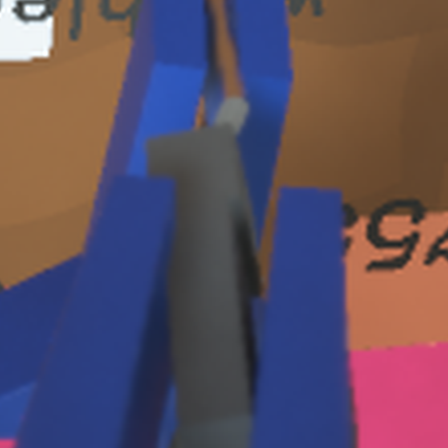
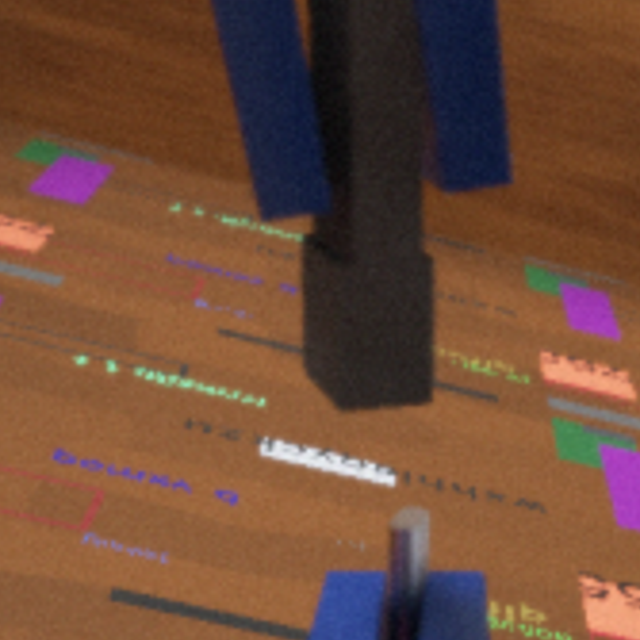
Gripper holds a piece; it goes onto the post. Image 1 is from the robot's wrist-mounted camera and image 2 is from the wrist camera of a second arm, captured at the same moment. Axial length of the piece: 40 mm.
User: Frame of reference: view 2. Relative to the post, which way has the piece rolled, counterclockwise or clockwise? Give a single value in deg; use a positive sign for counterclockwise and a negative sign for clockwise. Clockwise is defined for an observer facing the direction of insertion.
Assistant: 32
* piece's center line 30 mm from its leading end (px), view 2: (364, 10)
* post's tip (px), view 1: (228, 122)
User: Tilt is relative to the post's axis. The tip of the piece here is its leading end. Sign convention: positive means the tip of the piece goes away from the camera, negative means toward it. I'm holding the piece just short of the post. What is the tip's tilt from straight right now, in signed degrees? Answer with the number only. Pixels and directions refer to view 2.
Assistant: 2
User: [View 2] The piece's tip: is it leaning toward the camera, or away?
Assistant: away
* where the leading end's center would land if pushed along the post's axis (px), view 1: (191, 116)
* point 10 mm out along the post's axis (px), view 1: (237, 176)
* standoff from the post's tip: 11 mm
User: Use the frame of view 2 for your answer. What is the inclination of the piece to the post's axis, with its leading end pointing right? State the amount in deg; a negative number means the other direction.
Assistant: 1
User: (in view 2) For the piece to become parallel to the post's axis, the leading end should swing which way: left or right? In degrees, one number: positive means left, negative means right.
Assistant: 1
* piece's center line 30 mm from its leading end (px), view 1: (220, 390)
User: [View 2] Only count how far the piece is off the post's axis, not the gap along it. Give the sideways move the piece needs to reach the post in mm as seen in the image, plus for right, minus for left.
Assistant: +4 mm
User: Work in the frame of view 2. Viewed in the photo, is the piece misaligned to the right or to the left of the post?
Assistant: Left
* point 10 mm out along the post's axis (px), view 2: (411, 405)
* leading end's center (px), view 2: (367, 389)
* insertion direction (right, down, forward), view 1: [-0.14, -0.58, 0.80]
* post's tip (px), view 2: (409, 518)
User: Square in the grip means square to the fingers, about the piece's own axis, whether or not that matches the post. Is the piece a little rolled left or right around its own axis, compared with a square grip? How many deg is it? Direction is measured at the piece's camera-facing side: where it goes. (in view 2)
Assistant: right, 12°
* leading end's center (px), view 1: (200, 178)
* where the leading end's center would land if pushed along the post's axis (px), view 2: (366, 516)
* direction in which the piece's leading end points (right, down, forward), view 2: [-0.03, 0.90, 0.44]
